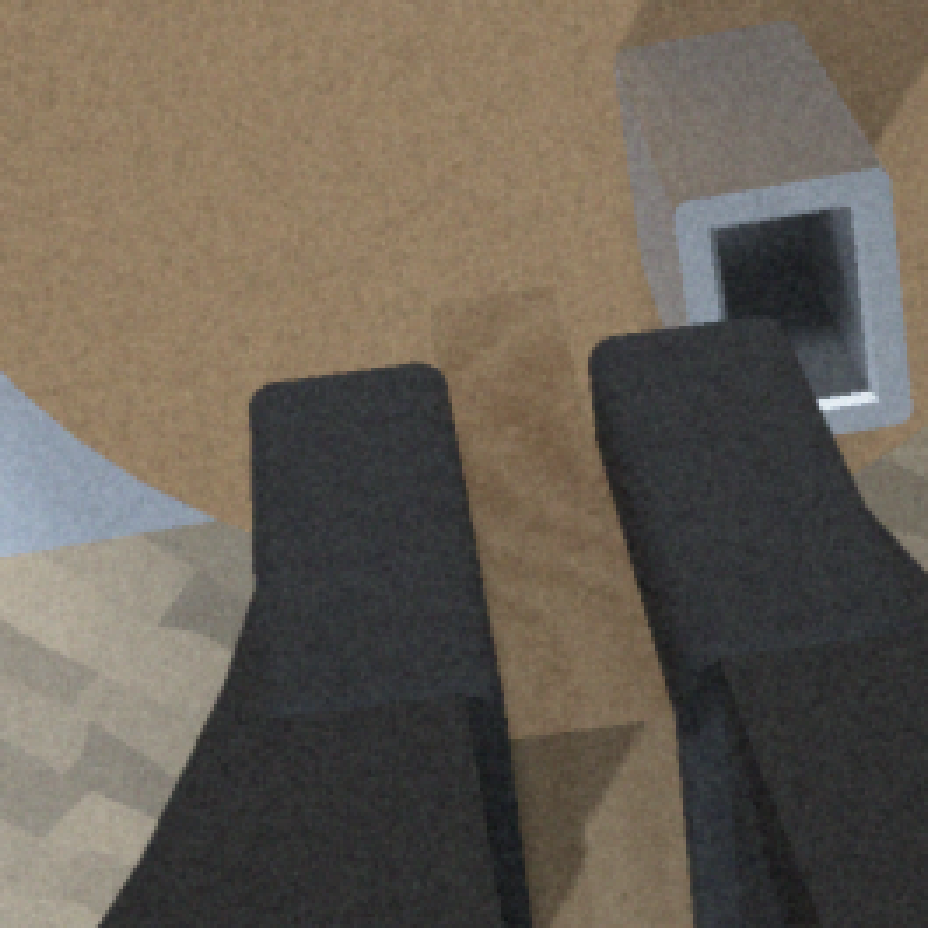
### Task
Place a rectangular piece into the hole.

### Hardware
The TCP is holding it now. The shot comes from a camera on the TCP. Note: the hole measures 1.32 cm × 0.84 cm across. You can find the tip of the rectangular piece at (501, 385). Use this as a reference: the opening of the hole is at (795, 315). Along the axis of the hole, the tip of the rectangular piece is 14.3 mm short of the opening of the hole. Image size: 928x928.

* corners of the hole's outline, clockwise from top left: (716, 232), (853, 208), (871, 395), (740, 417)
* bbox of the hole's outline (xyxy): [716, 208, 871, 417]
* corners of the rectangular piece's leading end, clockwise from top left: (429, 302), (551, 285), (570, 466), (452, 482)
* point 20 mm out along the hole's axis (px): (874, 484)
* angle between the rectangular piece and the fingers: 0 deg
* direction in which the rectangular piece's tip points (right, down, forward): [-0.05, -0.38, 0.92]
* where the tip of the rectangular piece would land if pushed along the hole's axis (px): (477, 271)
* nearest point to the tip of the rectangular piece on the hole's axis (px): (849, 431)

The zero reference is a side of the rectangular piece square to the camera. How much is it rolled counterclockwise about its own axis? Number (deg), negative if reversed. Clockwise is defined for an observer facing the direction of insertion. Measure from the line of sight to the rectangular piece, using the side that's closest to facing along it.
-5

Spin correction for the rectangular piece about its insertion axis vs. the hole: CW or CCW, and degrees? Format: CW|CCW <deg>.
CCW 3

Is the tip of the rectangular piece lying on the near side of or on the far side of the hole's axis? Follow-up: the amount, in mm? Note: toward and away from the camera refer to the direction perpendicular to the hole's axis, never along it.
10 mm to the near side

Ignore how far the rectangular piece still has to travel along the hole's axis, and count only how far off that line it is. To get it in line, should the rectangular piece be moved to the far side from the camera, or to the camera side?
To the far side from the camera, 10 mm.

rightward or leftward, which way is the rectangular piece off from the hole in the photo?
leftward

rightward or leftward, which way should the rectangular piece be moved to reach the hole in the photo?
rightward
